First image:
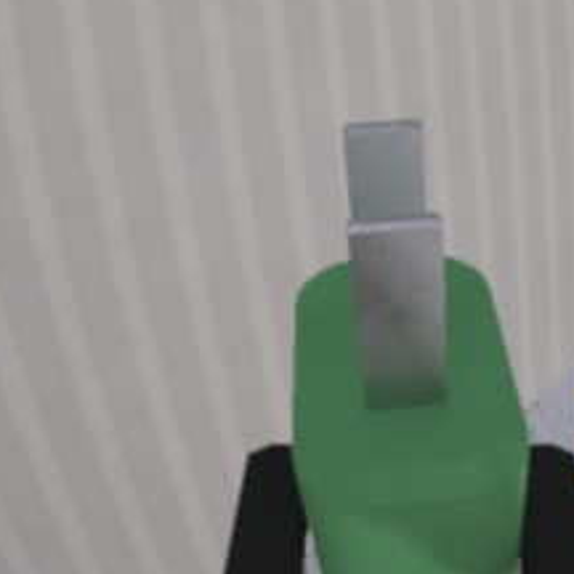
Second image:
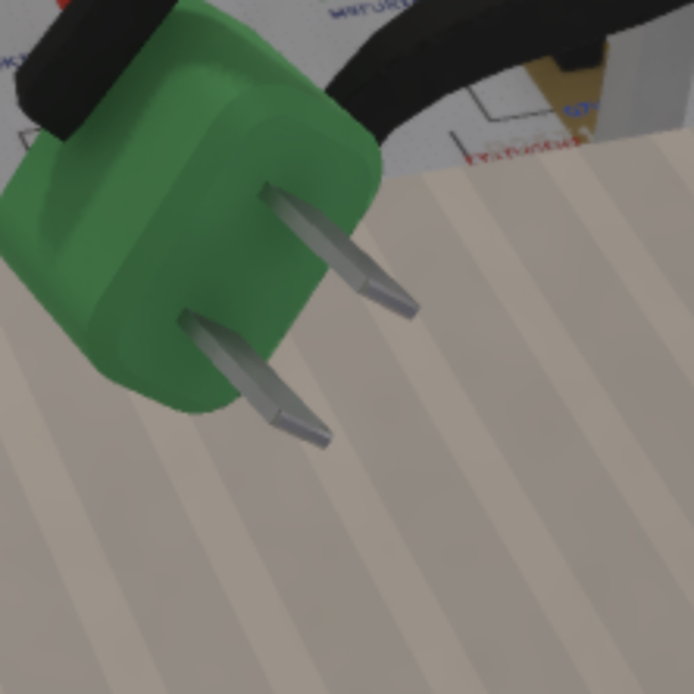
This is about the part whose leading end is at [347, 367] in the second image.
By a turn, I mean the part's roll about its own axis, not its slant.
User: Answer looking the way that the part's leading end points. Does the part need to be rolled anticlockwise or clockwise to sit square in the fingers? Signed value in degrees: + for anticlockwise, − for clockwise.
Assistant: 5.3
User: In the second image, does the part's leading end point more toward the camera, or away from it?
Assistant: toward
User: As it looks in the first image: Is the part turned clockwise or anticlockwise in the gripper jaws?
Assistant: anticlockwise
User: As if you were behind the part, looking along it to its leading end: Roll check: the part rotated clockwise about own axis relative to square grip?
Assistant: yes
